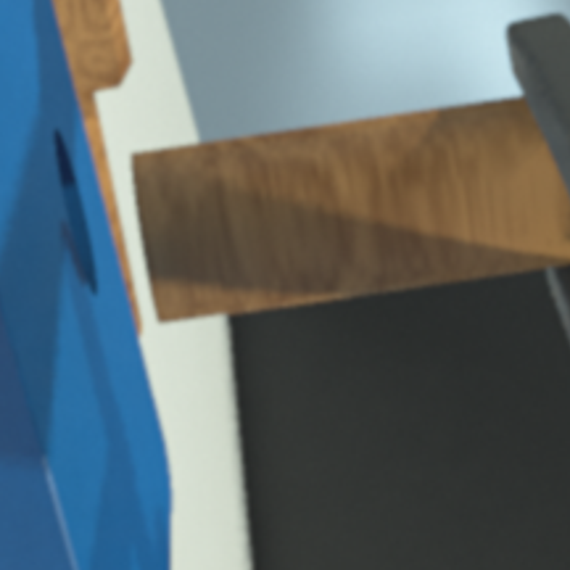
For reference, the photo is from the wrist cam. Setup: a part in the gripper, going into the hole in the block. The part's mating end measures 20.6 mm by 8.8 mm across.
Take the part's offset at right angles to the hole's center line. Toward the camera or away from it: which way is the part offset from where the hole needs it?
Toward
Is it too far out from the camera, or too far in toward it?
Too far in toward the camera, 7.2 mm.
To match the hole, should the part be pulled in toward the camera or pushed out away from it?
Pushed out
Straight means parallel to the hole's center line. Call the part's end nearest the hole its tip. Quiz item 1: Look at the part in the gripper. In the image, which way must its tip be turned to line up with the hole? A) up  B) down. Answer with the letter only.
B
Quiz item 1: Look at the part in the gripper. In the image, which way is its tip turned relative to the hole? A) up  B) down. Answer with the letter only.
A
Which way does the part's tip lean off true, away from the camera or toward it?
Toward
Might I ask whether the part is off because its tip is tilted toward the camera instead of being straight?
Yes
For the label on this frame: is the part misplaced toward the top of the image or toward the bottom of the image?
Bottom
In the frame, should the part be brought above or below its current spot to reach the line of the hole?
Above
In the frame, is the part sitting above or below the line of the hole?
Below
